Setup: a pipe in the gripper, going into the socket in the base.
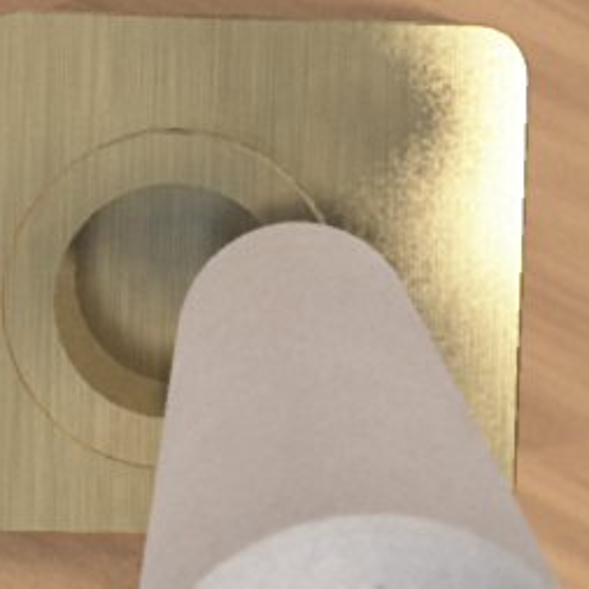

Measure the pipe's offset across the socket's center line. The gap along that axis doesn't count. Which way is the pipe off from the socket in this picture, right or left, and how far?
Right, 14 mm
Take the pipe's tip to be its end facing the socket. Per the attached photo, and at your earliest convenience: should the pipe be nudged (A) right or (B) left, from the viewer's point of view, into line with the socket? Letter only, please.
B
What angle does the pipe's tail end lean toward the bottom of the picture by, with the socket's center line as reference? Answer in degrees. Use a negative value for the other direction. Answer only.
2
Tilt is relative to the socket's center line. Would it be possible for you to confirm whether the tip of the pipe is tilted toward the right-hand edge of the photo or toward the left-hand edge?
It is tilted toward the left-hand edge.
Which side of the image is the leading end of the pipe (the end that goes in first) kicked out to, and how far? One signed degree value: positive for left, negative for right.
2°
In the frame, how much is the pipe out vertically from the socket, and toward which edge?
3 mm, toward the bottom edge
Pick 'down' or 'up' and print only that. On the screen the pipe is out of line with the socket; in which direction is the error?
down
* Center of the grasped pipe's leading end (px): (297, 341)
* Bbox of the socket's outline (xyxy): [54, 184, 289, 418]
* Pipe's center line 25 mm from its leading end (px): (307, 403)
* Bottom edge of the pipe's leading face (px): (297, 459)
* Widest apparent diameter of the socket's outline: 237 px
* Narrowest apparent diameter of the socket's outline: 233 px
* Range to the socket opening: 19.1 cm
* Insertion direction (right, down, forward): [-0.04, -0.01, 1.00]
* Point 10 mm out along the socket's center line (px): (165, 317)
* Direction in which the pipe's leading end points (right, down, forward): [-0.08, -0.05, 1.00]
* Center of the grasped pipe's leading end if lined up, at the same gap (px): (165, 317)
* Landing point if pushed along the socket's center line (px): (297, 323)
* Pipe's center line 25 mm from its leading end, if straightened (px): (297, 394)
